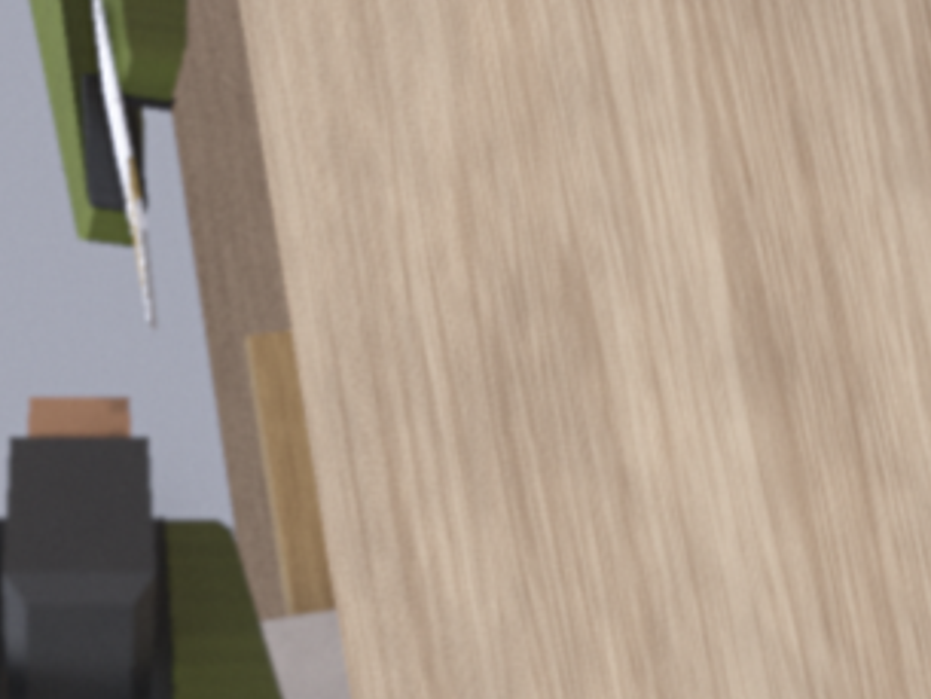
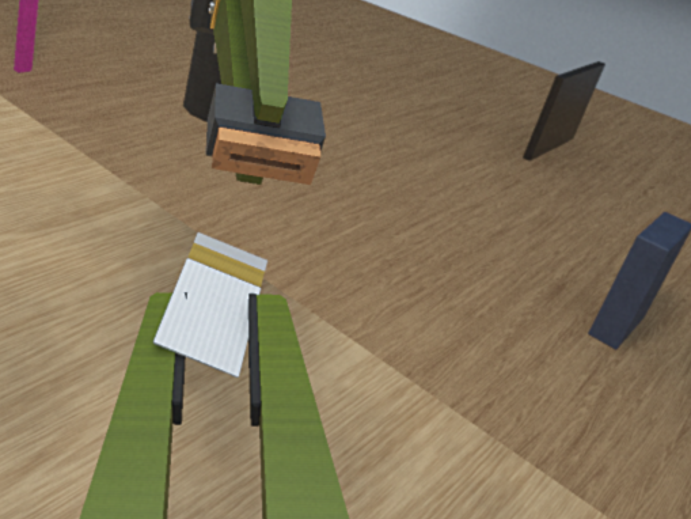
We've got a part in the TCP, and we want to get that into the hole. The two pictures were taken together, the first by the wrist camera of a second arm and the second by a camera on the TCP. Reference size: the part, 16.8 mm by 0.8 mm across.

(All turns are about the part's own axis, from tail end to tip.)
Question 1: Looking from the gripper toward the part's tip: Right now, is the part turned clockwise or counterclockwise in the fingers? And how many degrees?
Clockwise, 18 deg
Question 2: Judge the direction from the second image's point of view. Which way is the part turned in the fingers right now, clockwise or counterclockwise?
Clockwise
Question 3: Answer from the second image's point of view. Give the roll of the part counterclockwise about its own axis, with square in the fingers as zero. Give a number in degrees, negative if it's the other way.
-18
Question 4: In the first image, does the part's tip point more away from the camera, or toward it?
Toward
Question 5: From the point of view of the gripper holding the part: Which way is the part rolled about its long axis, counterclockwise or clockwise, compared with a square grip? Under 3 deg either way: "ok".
Clockwise
